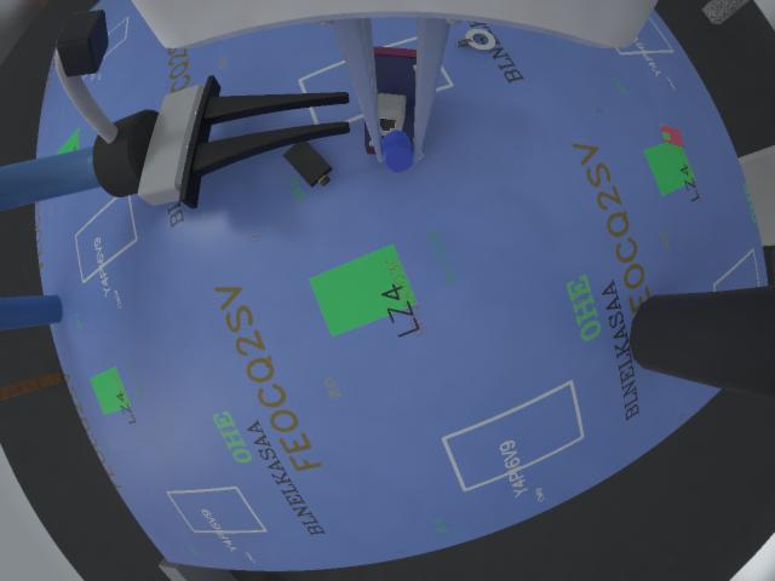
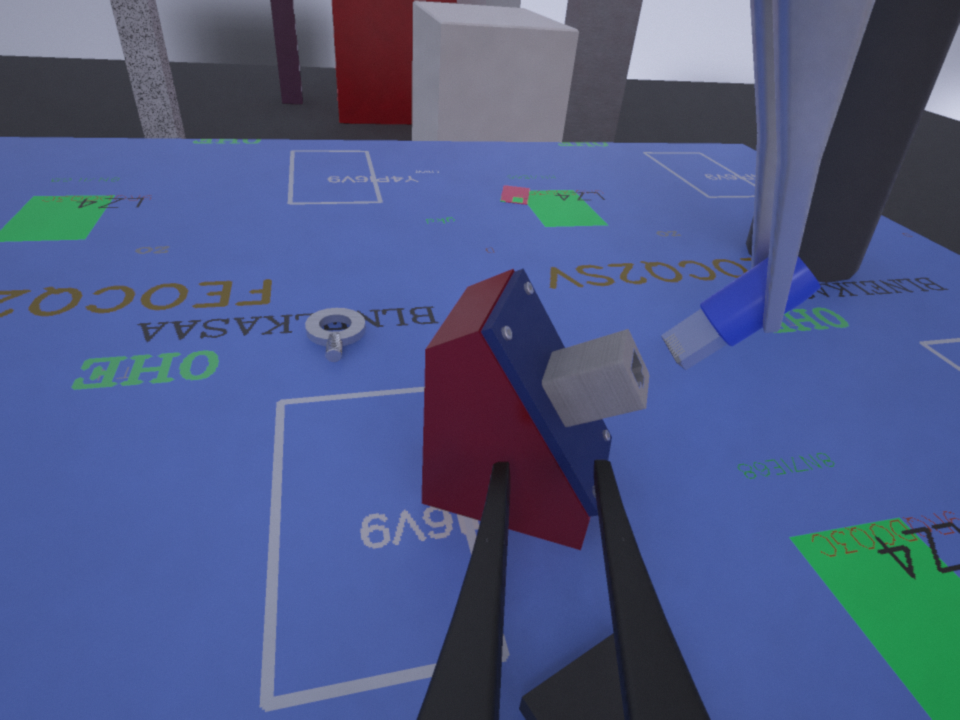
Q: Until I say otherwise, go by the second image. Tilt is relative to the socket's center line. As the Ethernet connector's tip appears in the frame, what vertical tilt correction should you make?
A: Tip tilted up
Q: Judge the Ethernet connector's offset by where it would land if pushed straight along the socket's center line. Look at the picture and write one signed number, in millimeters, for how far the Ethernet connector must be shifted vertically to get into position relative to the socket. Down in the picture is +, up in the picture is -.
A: +1.6 mm
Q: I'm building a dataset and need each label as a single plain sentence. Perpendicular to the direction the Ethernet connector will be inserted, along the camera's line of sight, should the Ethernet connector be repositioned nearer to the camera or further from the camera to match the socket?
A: It should be repositioned nearer to the camera.
